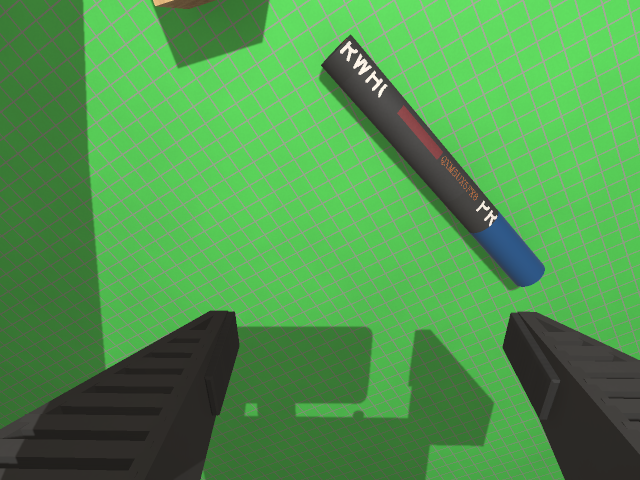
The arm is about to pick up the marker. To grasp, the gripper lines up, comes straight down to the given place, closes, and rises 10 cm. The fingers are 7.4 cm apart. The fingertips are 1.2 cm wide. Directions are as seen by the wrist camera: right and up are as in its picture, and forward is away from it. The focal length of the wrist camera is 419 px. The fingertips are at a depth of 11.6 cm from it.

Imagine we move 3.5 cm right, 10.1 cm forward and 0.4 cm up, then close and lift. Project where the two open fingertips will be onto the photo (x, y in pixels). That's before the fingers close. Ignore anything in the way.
(342, 279) and (486, 279)

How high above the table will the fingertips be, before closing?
0.2 cm

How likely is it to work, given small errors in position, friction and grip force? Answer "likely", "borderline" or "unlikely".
unlikely
